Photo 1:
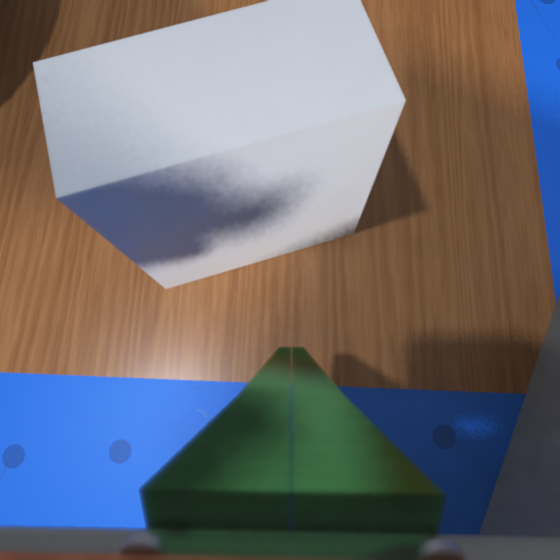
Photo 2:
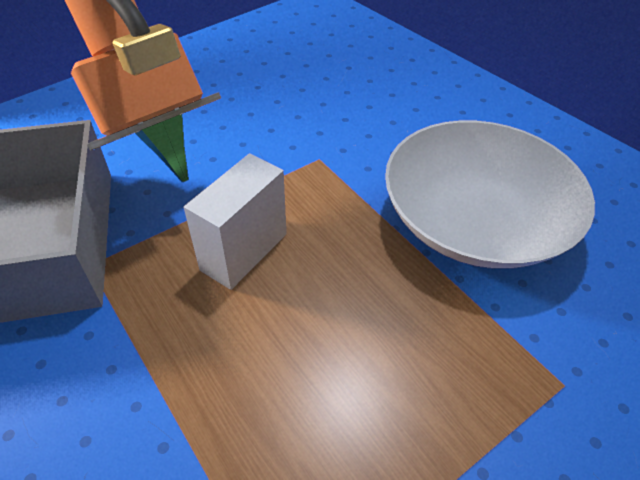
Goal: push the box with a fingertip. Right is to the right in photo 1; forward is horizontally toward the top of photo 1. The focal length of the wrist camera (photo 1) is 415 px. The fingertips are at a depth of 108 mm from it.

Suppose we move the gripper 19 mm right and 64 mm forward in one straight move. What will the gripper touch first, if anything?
The box
